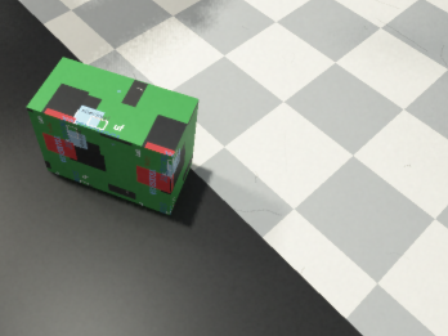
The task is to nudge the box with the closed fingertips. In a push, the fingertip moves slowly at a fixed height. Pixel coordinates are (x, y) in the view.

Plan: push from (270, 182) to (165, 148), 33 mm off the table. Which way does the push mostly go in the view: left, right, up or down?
left

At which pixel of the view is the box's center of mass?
(117, 137)

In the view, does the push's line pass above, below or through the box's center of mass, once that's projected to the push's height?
Through it

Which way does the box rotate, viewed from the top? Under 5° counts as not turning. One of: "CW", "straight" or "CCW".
straight
